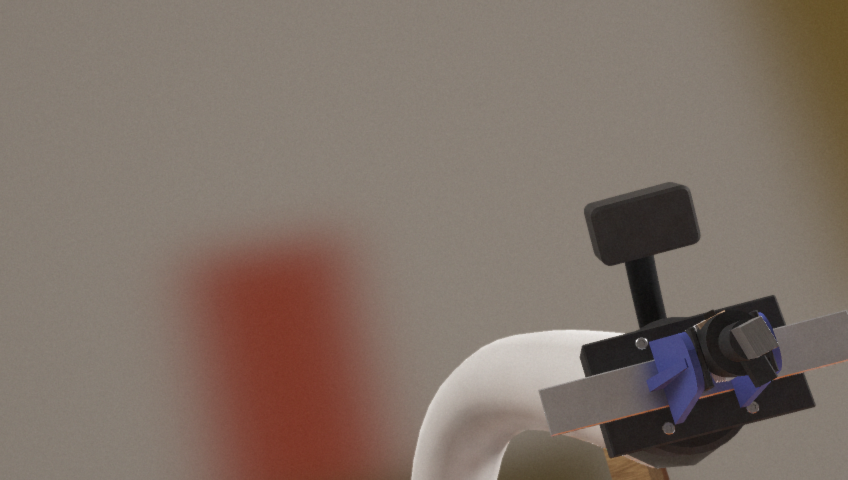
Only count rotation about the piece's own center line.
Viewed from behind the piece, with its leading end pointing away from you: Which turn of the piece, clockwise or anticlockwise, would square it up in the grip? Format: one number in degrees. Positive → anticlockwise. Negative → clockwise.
13
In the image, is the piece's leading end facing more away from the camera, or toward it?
toward
